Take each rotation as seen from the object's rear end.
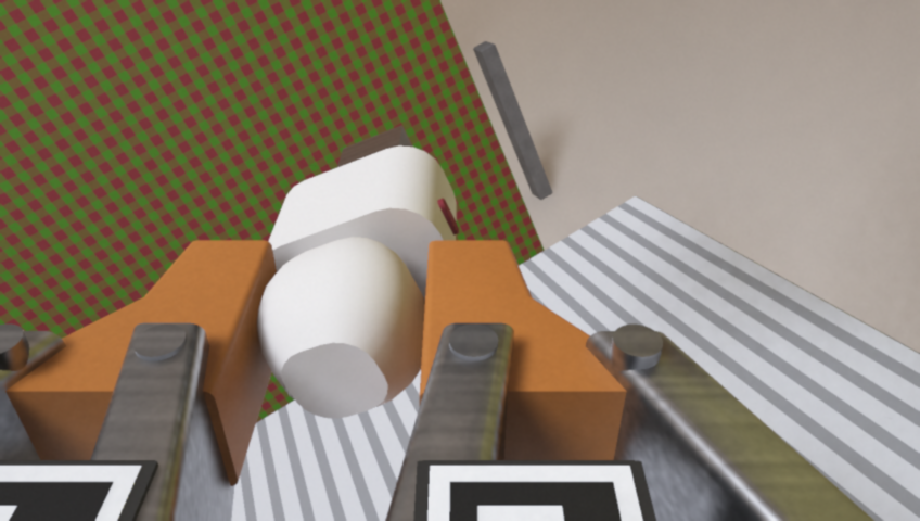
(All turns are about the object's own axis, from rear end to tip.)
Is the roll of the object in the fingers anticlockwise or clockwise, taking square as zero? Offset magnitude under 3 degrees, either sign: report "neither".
Anticlockwise
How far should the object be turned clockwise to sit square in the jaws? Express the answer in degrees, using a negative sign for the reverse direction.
23
